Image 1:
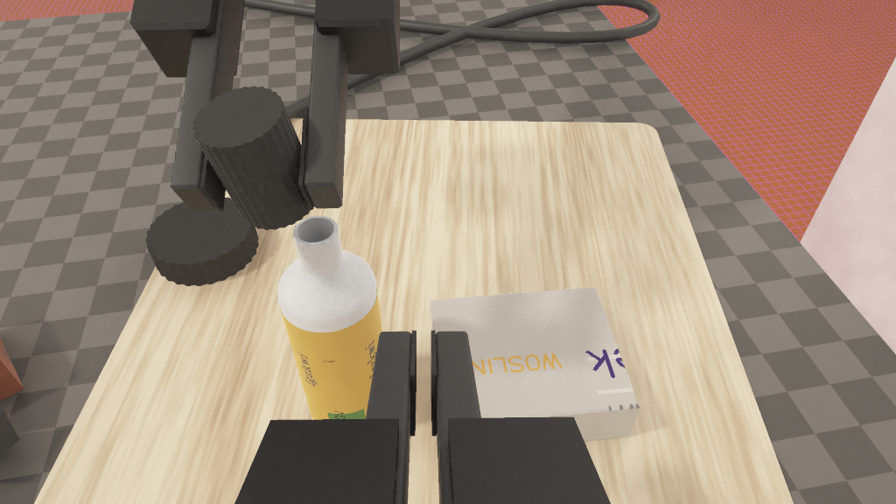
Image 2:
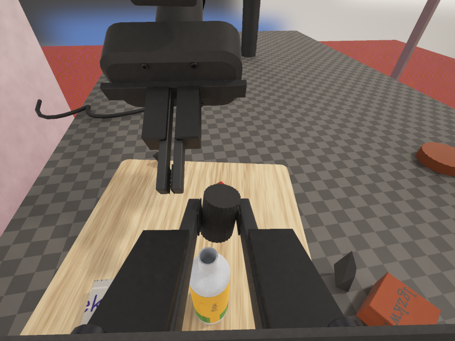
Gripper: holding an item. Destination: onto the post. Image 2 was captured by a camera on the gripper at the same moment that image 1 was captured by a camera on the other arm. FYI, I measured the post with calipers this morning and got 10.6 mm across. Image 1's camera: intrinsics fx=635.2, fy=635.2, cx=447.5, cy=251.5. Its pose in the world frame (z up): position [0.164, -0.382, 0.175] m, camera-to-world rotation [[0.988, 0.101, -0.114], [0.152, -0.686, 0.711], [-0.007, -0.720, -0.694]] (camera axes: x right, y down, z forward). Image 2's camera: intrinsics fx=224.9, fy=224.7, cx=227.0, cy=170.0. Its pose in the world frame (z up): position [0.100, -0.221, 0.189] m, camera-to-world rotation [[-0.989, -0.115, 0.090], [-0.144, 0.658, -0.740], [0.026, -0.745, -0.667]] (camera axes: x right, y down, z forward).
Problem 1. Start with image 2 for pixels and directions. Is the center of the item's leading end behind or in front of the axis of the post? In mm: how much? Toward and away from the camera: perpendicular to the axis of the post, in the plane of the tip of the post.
6 mm behind
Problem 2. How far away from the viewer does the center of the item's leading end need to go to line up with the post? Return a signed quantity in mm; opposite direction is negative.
-6
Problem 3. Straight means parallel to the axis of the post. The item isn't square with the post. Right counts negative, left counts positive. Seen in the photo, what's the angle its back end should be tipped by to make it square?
8°
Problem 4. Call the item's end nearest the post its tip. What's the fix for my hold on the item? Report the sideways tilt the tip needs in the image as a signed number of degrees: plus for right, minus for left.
8°
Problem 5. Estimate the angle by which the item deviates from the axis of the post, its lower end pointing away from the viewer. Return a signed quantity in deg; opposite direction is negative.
-8
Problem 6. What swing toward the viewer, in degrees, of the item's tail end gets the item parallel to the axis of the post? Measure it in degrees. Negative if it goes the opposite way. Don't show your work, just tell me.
8
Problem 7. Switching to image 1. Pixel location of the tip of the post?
(315, 229)
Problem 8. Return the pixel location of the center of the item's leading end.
(279, 198)
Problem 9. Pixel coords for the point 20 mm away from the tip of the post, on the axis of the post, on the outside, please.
(301, 159)
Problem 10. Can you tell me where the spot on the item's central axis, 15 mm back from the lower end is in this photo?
(253, 146)
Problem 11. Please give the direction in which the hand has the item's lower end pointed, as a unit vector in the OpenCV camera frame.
[0.13, 0.61, 0.78]
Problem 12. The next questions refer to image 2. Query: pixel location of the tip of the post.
(208, 255)
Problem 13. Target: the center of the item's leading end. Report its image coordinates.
(216, 229)
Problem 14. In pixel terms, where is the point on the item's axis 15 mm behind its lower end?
(220, 207)
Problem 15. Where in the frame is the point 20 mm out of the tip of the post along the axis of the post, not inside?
(206, 235)
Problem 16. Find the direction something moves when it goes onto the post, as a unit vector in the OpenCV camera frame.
[-0.03, 0.74, 0.67]
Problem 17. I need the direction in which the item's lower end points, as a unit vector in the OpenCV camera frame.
[-0.15, 0.82, 0.55]
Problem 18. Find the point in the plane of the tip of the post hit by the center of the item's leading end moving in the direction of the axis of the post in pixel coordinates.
(216, 244)
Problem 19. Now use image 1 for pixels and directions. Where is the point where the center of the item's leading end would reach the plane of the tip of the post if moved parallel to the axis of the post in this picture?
(292, 249)
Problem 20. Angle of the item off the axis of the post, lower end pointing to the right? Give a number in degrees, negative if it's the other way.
9
